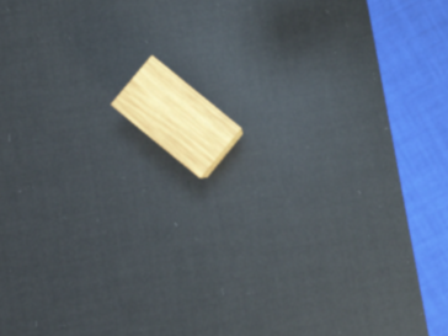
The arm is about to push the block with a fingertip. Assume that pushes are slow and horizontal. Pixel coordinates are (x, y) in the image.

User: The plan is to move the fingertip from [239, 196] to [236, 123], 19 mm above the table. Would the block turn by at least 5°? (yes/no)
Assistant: yes
